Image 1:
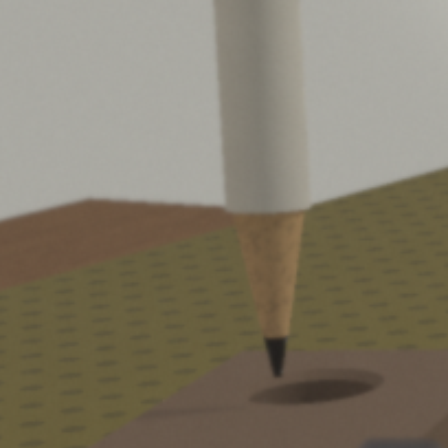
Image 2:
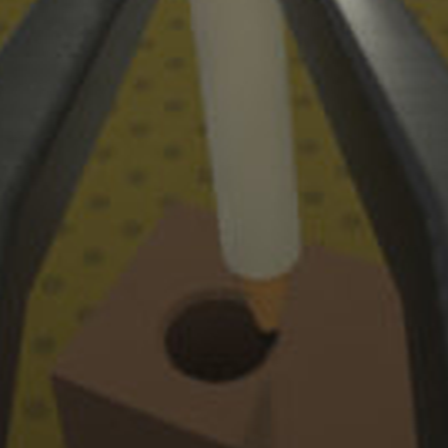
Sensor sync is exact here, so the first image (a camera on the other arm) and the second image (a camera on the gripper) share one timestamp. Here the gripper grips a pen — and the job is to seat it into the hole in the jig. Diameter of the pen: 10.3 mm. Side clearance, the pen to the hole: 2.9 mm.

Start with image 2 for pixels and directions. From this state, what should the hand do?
Swing the pen's rear end 3.5° to the right and 2.4° toward the viewer, pivoting on its leading end. Move the pen 8 mm to the left and 5 mm away from the viewer. Then slide it straight in.
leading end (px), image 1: (277,377)
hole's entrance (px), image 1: (311,386)
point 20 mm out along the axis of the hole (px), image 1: (297,232)
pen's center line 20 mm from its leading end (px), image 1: (268,217)
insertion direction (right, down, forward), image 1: [0.04, 0.97, 0.23]
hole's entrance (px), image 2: (217,335)
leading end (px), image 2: (271,344)
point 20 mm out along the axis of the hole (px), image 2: (213,252)
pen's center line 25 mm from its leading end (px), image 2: (259,230)
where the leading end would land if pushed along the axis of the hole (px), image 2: (270,358)
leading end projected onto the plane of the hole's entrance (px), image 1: (280,404)
